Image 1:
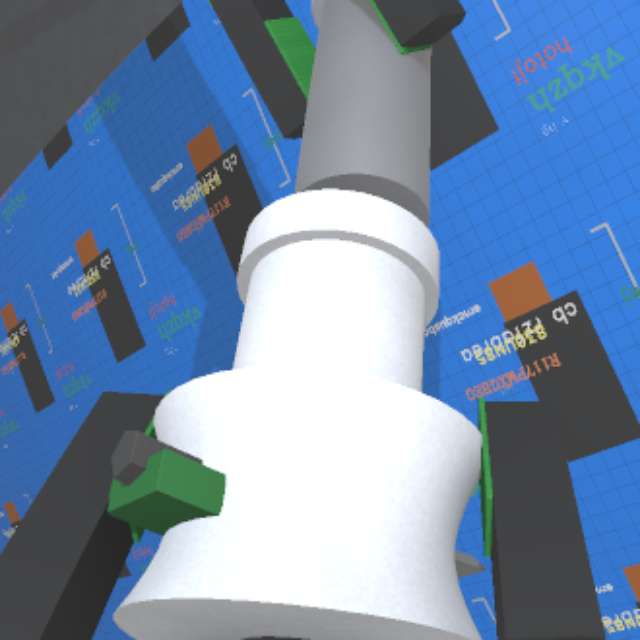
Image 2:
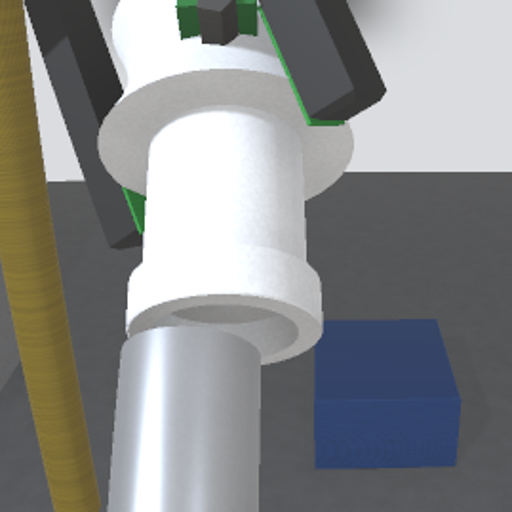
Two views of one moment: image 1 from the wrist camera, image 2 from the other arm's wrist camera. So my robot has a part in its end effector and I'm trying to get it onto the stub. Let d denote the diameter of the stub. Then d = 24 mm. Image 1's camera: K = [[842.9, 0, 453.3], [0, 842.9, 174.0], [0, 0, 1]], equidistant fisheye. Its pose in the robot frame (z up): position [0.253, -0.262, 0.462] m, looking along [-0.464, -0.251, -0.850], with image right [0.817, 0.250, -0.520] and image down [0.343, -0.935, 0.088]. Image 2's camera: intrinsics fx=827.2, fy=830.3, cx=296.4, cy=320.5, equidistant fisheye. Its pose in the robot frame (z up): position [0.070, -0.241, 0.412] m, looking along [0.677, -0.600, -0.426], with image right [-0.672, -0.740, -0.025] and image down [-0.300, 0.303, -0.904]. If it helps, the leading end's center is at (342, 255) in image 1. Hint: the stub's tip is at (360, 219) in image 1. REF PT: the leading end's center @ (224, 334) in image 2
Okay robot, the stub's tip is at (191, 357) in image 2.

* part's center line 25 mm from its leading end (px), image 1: (327, 379)
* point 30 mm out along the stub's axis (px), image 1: (350, 373)
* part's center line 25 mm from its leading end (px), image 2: (225, 209)
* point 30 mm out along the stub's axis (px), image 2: (200, 210)
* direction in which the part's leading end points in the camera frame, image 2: [0.03, 0.92, -0.39]
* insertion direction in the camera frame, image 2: [0.00, 0.89, -0.45]
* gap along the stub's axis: 4.7 mm
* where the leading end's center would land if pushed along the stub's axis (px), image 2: (223, 359)
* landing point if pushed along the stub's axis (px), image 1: (343, 234)
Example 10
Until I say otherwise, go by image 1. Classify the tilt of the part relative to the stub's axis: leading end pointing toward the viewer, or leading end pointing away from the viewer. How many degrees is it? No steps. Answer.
3.8° away
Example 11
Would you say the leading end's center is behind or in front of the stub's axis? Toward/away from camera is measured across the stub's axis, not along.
behind
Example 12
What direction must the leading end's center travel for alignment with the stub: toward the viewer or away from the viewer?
toward
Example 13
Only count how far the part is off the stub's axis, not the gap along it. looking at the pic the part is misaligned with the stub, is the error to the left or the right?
to the left
